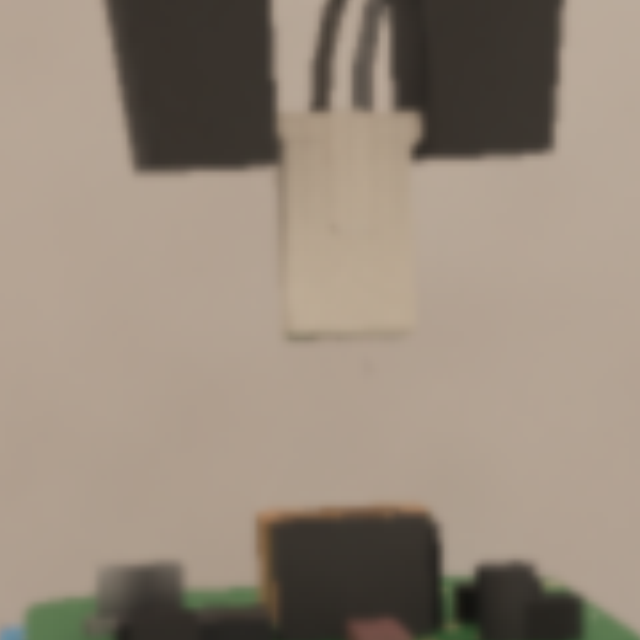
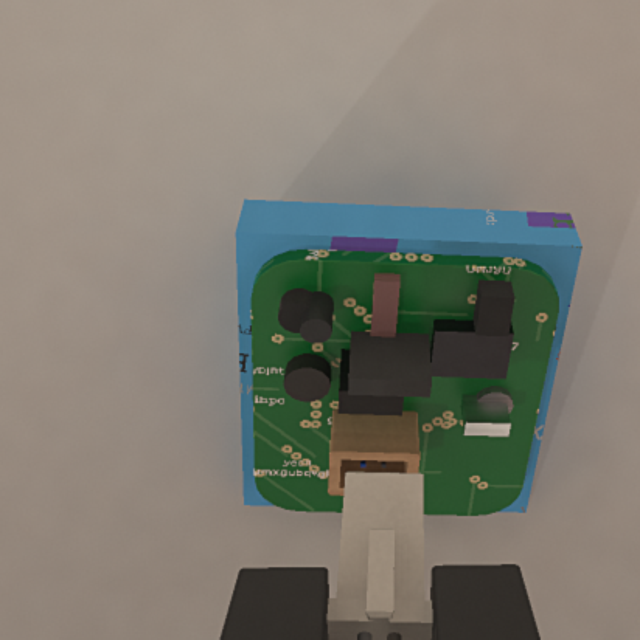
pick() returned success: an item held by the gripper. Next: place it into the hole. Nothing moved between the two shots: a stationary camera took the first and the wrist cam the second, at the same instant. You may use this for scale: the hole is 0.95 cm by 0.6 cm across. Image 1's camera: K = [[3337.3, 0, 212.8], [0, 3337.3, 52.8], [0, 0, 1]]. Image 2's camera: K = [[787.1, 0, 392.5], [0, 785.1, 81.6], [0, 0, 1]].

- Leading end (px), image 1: [347, 336]
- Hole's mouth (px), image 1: [342, 512]
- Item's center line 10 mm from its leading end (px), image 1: [343, 197]
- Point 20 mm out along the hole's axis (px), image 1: [329, 249]
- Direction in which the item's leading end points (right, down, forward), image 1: [0.02, 0.99, -0.16]
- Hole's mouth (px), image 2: [373, 474]
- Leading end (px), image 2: [384, 484]
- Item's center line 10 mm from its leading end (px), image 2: [381, 574]
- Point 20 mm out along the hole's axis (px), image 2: [372, 622]
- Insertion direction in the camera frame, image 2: [-0.02, -0.44, 0.90]
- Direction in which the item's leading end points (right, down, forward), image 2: [0.02, -0.54, 0.84]
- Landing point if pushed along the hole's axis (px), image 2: [383, 391]
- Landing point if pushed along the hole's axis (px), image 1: [356, 531]
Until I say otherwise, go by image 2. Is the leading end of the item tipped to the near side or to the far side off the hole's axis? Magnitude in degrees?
6° to the near side
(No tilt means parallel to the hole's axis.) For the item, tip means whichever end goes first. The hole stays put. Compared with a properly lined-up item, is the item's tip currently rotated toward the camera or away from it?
The tip is rotated 6° toward the camera.
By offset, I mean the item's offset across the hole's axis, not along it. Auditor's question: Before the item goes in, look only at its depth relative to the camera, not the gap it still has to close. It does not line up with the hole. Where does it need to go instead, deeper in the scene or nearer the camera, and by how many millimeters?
Deeper in the scene, 16.5 mm
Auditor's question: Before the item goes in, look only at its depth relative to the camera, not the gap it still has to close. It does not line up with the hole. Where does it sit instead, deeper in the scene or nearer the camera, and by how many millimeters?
Nearer the camera, 16.5 mm
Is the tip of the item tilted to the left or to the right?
The tip is tilted to the right.
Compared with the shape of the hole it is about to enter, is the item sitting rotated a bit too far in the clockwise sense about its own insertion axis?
No
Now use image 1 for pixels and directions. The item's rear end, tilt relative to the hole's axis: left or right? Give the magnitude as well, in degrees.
1° right
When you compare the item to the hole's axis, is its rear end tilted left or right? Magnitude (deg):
1° right
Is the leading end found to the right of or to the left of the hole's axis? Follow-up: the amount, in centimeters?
0.10 cm right
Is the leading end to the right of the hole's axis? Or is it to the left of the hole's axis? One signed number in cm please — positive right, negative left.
0.10
